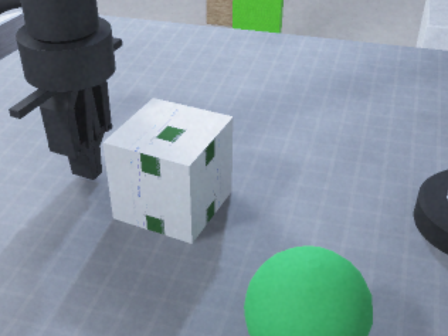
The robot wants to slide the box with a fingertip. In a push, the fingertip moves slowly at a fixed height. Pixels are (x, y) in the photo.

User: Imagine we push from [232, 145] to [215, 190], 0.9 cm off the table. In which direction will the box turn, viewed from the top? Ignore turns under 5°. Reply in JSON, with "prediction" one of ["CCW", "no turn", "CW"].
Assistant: {"prediction": "CW"}
